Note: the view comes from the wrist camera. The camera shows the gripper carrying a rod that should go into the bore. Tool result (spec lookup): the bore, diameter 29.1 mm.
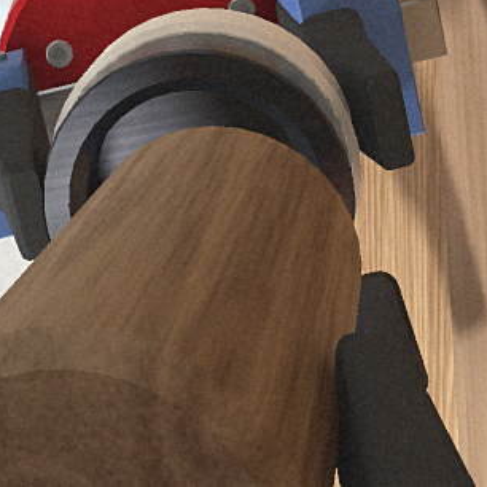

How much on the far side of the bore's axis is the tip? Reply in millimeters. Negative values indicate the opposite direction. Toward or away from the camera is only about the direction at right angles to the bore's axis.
-4.2

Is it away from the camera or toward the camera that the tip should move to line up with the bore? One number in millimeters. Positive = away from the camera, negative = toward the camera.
+4.2

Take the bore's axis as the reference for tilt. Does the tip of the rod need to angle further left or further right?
Further left

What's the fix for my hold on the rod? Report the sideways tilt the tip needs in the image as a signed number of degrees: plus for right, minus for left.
-6°

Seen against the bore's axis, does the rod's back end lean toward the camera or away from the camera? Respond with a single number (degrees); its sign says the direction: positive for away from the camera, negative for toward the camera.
+1

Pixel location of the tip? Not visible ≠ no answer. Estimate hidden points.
(223, 255)

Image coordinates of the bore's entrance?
(195, 204)

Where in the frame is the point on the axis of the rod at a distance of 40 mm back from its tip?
(134, 444)

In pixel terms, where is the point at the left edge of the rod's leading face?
(110, 226)

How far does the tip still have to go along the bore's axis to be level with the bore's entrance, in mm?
27.1 mm

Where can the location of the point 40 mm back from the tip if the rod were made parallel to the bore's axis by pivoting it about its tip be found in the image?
(193, 449)

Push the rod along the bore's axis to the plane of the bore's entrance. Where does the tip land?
(234, 180)

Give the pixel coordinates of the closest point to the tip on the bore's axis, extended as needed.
(176, 283)
